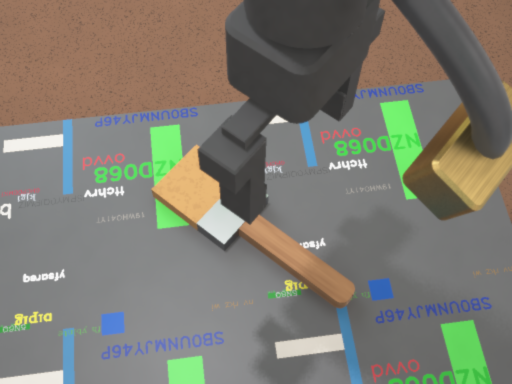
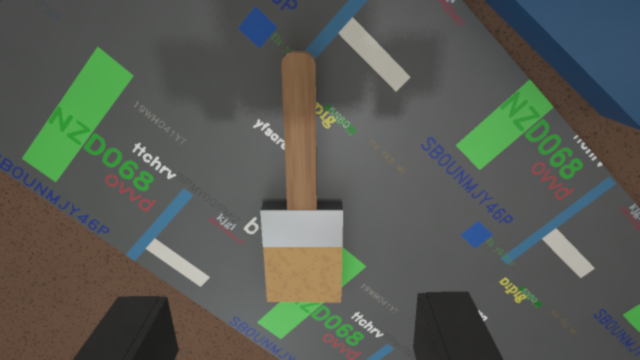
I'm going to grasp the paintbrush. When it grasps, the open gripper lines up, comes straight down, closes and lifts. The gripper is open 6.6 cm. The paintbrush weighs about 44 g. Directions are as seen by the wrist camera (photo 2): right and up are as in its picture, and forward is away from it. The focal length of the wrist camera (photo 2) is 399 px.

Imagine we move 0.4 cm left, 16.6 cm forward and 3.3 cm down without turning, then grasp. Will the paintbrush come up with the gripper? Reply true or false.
true
